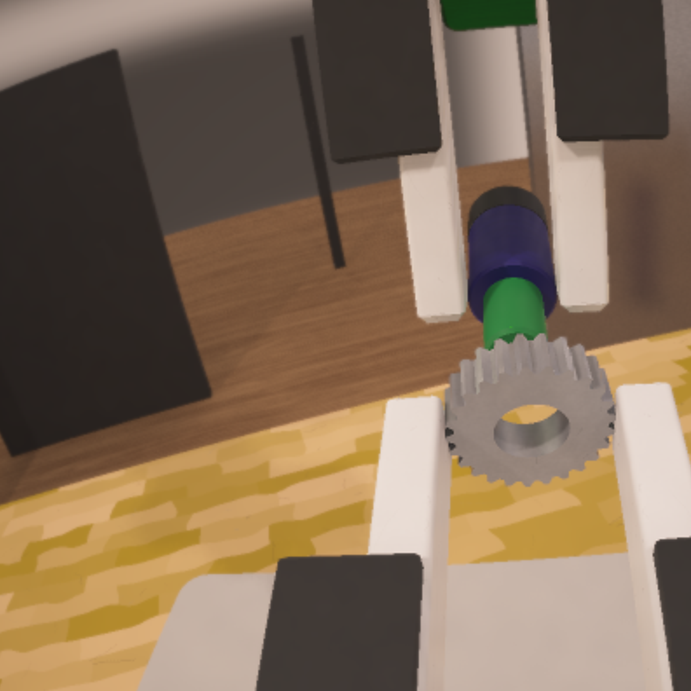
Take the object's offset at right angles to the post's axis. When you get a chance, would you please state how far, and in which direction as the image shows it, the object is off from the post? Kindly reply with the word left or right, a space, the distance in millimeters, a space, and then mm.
right 1 mm
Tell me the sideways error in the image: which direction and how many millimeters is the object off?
Right, 1 mm
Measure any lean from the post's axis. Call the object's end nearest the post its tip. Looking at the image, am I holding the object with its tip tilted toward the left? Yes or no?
Yes
